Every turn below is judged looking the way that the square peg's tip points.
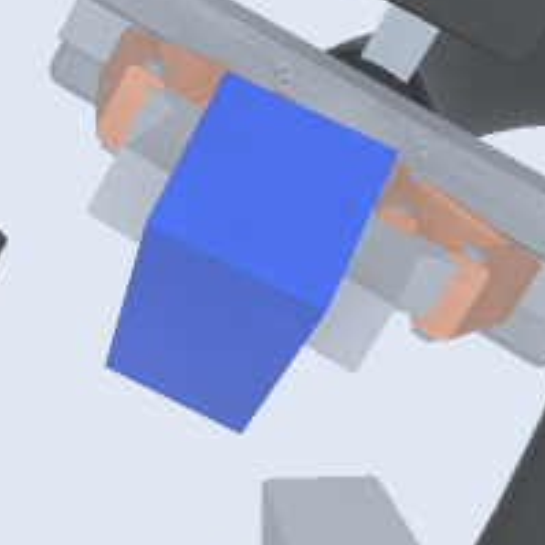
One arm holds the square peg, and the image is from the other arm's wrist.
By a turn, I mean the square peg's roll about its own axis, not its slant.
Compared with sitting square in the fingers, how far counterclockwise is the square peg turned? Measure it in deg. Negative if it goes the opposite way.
-6
